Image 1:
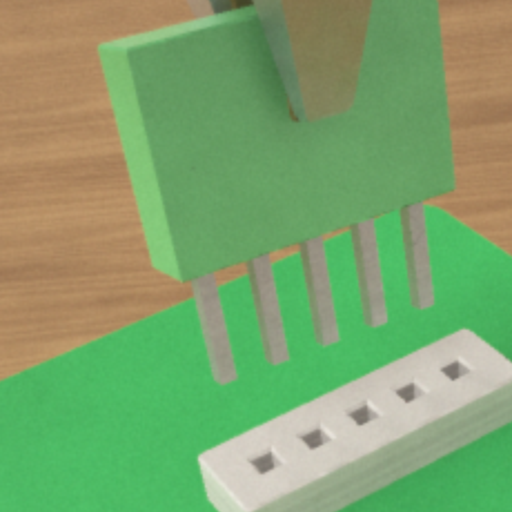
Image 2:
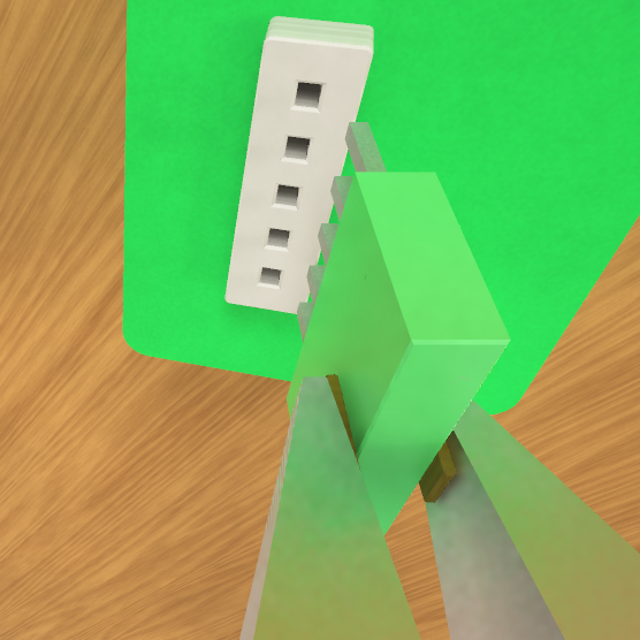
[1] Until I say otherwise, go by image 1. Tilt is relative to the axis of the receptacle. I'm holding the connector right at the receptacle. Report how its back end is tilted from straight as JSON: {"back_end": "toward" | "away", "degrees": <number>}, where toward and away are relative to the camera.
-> {"back_end": "away", "degrees": 14}

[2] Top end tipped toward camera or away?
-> away

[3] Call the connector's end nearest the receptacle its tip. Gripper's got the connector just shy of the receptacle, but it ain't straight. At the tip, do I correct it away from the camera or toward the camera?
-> Away

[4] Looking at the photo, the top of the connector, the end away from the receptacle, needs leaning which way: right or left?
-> right

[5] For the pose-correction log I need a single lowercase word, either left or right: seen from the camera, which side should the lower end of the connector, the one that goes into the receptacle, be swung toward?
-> left

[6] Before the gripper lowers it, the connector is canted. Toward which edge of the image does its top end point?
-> Left

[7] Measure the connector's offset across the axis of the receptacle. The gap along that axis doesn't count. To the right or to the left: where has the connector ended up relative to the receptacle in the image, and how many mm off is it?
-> To the left, 3.9 mm

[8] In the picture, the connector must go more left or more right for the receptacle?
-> More right

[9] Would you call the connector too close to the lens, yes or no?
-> No
